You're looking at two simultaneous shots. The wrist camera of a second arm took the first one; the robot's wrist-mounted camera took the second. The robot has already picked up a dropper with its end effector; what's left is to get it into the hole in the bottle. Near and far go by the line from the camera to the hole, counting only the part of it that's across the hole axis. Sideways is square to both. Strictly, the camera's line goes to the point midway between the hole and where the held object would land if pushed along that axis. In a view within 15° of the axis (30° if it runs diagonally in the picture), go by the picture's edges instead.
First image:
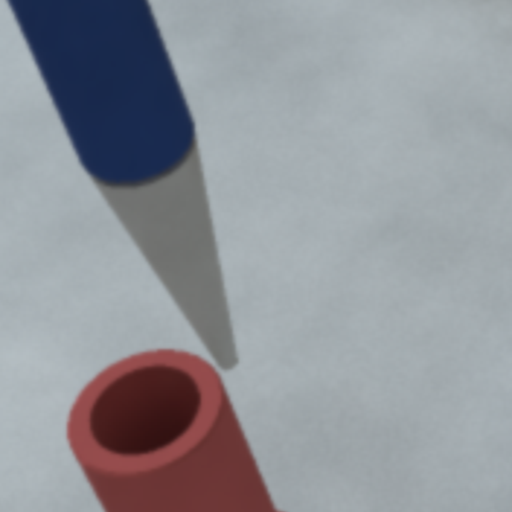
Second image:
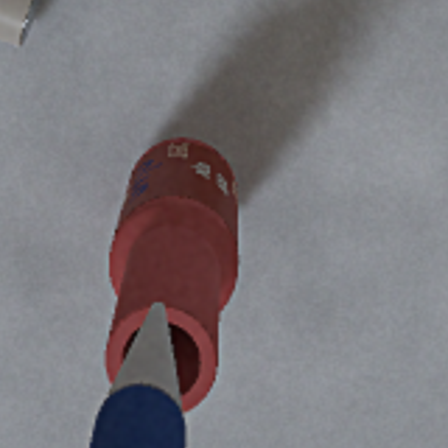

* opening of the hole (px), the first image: (145, 409)
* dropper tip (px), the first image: (228, 362)
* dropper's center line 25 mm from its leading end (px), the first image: (168, 216)
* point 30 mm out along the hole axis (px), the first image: (64, 241)
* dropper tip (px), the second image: (158, 309)
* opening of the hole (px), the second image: (161, 361)
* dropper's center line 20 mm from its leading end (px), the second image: (149, 369)
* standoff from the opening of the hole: 7.2 mm
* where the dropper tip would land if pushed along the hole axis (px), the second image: (160, 290)
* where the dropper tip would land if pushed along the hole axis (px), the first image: (243, 400)
